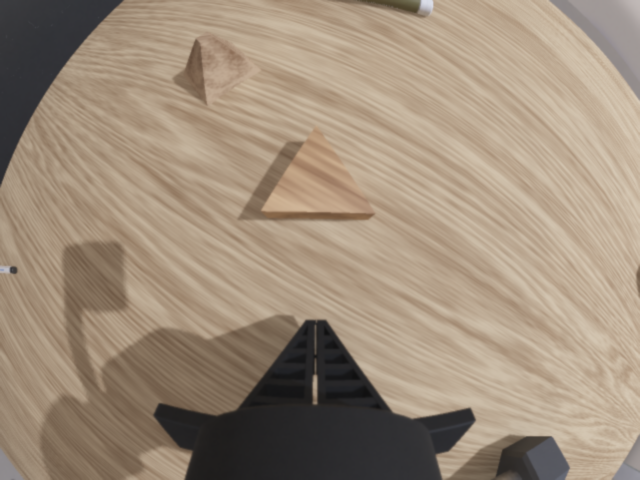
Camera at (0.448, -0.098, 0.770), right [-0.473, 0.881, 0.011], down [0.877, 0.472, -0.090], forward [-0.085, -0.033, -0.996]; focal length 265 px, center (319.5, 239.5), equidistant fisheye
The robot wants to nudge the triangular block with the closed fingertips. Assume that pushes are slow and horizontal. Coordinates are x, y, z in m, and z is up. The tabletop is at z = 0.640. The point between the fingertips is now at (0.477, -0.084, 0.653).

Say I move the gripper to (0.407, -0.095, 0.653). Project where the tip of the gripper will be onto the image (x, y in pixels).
(366, 187)

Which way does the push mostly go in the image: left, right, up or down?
up

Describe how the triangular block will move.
It slides, and turns counterclockwise by about 40° (seen from above).

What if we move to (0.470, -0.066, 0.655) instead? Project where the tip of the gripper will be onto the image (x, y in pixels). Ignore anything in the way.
(358, 340)
